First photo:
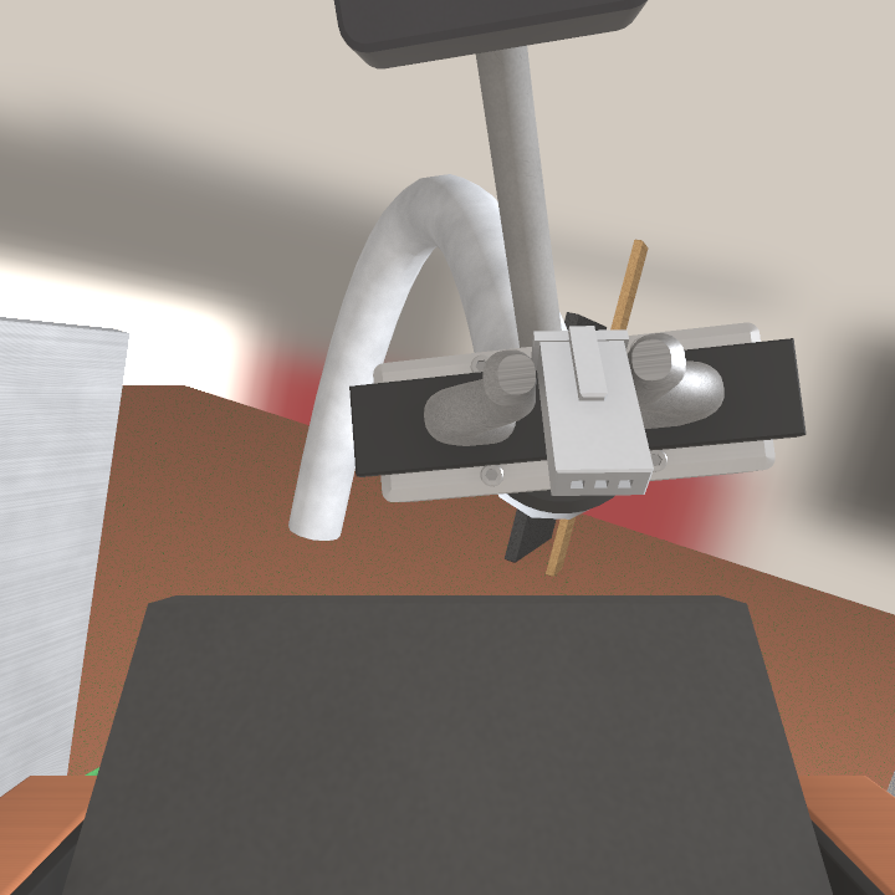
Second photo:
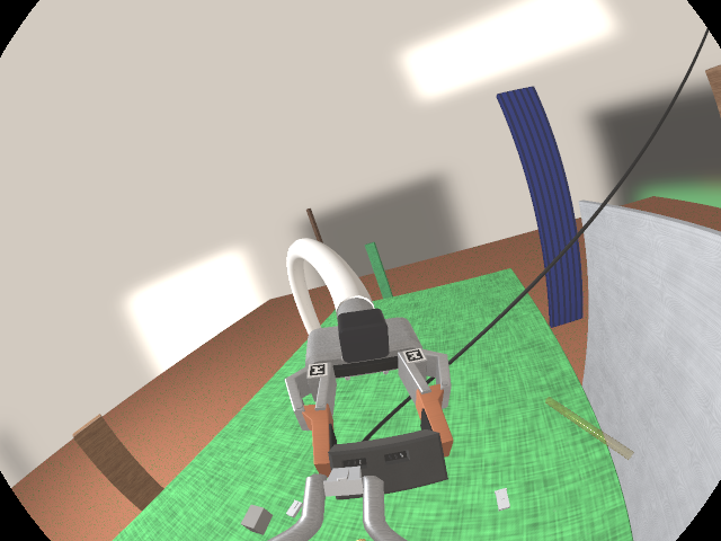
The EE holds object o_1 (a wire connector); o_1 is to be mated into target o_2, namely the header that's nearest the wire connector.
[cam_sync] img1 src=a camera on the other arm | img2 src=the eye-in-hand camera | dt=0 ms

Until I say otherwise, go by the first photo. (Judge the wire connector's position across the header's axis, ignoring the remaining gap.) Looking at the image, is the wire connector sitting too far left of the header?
No
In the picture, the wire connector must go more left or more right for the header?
More left
